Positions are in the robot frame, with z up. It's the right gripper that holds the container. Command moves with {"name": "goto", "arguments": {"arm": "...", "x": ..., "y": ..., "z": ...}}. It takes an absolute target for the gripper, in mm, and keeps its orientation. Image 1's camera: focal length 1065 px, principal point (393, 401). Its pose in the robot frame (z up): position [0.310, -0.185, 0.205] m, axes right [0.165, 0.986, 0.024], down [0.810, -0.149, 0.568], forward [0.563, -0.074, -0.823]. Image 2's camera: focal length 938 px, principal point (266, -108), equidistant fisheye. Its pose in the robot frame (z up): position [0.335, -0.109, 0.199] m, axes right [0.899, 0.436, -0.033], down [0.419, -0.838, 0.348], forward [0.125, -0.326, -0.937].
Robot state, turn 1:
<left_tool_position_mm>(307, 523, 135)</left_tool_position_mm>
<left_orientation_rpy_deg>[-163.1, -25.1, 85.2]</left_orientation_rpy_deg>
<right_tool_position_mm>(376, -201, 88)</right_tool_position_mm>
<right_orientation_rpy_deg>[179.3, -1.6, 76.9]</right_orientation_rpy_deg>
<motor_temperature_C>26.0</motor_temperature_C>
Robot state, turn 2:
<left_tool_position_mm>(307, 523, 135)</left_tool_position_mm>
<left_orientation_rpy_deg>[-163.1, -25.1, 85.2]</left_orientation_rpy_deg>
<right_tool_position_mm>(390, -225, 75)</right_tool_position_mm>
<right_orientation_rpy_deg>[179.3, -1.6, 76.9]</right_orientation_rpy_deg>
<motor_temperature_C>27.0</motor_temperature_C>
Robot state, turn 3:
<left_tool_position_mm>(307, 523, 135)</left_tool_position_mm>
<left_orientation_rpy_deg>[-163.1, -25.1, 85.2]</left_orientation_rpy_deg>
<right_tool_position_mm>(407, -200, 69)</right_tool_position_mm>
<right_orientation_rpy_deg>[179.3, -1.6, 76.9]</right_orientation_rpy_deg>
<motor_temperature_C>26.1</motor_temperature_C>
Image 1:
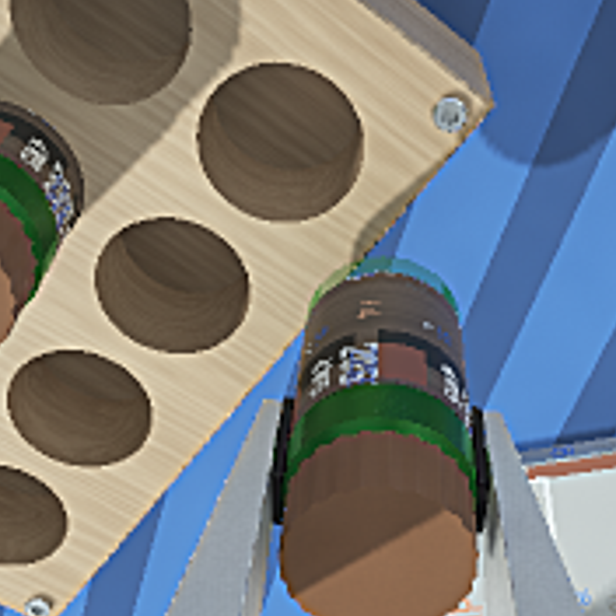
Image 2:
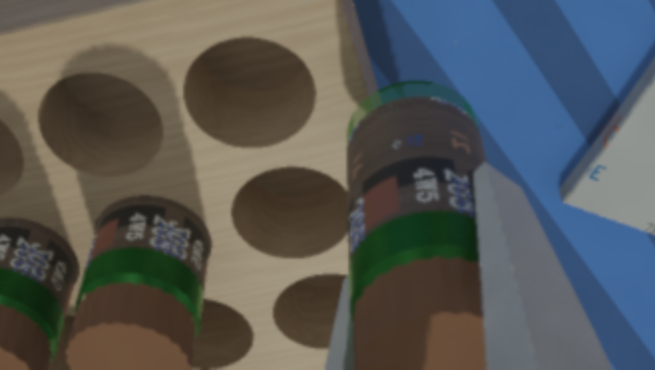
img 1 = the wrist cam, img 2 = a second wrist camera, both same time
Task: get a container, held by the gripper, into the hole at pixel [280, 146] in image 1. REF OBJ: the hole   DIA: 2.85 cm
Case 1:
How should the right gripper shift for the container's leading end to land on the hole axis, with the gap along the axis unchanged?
{"name": "goto", "arguments": {"arm": "right", "x": 375, "y": -212, "z": 69}}
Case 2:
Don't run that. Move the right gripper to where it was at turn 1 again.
{"name": "goto", "arguments": {"arm": "right", "x": 376, "y": -201, "z": 88}}
